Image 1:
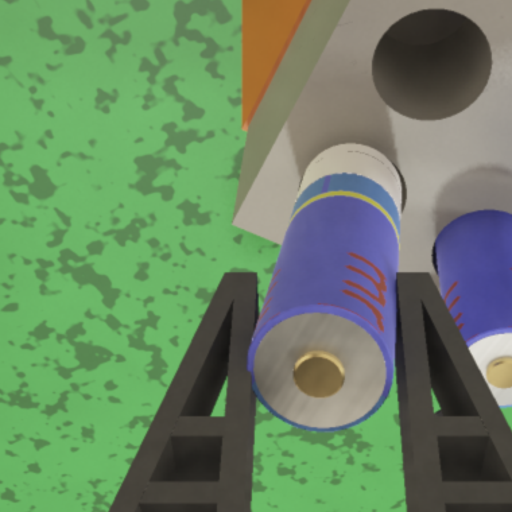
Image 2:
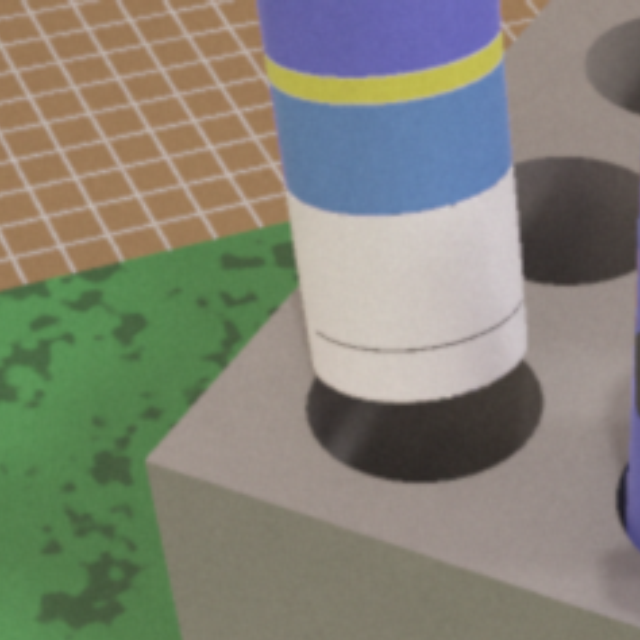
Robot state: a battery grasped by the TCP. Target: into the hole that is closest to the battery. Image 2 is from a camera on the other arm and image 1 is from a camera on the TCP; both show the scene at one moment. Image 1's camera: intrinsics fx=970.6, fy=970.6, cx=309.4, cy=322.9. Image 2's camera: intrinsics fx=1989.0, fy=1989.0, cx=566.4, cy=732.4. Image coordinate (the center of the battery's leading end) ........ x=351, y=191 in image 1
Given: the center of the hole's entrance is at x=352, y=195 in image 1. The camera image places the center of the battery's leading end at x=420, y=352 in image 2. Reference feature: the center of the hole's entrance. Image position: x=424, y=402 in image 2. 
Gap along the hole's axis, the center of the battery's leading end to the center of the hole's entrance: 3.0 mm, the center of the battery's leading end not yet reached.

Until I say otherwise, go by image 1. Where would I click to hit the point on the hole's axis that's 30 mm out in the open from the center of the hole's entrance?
x=352, y=295

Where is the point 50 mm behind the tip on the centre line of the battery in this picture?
x=329, y=316

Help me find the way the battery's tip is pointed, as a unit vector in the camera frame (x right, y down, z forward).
[0.10, -0.46, 0.88]

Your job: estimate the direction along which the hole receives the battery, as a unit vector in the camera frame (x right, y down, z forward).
[0.03, -0.64, 0.77]

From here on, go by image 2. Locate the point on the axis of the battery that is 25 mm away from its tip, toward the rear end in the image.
x=385, y=60

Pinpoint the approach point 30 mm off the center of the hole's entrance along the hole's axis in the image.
x=405, y=89

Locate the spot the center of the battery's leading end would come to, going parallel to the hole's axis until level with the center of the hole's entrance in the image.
x=422, y=380

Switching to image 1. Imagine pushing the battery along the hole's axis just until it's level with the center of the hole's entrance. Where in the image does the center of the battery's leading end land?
x=351, y=182

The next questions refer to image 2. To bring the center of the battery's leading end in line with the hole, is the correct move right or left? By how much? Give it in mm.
0 mm

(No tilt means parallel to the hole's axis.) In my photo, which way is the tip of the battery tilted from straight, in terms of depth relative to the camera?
Toward the camera

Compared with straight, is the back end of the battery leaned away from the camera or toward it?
Away from the camera

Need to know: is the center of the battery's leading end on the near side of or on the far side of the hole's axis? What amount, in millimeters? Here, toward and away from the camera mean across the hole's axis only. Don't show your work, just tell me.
Far side, 3 mm

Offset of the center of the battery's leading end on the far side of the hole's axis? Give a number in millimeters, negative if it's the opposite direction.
3

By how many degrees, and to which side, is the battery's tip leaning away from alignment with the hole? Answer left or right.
3 degrees, right

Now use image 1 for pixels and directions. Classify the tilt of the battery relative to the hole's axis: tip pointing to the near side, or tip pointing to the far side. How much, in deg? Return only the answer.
Far side, 12 degrees

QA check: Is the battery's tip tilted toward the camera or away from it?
The tip is tilted 12° away from the camera.
